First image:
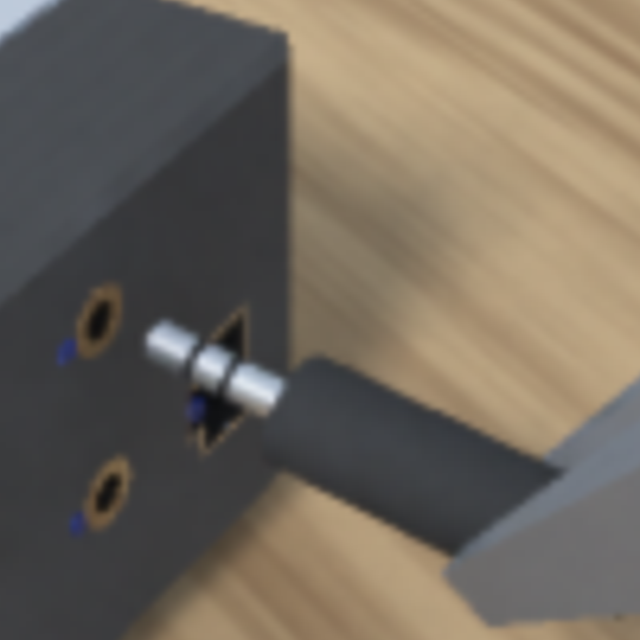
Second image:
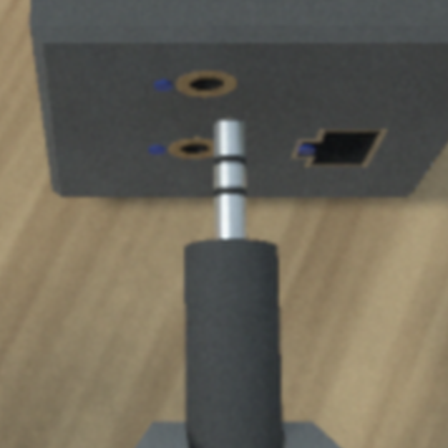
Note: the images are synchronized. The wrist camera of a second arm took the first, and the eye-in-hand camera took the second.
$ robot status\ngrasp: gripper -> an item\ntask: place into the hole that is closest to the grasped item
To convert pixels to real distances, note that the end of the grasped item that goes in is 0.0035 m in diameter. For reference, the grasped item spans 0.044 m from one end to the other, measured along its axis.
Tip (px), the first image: [152, 337]
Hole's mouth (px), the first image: [99, 320]
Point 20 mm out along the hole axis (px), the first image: [306, 401]
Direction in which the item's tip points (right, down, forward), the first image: [-0.74, -0.39, 0.55]
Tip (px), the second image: [229, 121]
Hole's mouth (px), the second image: [206, 83]
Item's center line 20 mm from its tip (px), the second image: [231, 303]
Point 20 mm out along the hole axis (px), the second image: [212, 260]
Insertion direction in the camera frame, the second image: [0.00, -0.93, 0.38]
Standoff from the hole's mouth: 3.6 mm
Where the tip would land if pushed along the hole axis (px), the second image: [228, 91]
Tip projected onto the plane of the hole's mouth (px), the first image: [117, 324]

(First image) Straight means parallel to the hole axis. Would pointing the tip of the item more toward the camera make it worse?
Yes

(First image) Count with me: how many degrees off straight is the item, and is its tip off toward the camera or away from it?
4 degrees, toward the camera.

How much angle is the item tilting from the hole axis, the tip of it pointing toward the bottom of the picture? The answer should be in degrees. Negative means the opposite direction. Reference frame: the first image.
-5

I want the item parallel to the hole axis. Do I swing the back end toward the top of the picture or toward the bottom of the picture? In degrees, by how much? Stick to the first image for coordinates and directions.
5° up

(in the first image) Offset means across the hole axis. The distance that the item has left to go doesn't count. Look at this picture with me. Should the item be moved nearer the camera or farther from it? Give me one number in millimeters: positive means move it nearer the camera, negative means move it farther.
+3.3 mm
